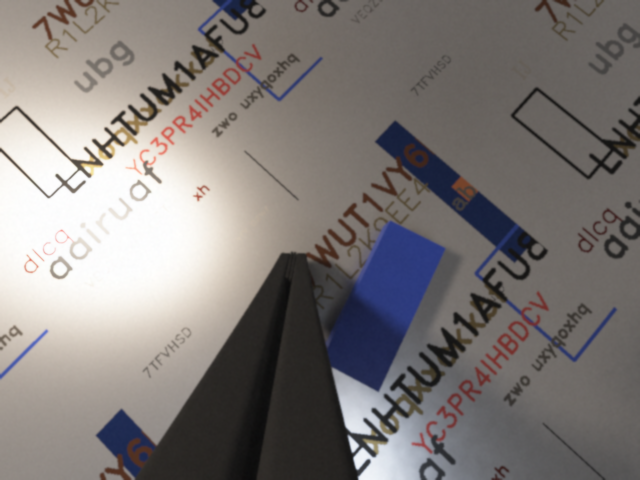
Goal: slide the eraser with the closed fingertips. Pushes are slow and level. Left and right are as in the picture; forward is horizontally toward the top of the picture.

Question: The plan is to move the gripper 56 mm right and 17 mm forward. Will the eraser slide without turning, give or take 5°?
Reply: No.

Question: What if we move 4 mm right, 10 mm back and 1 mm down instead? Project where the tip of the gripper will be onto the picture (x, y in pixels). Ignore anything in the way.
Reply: (303, 296)

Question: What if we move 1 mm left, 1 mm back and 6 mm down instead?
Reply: (292, 271)
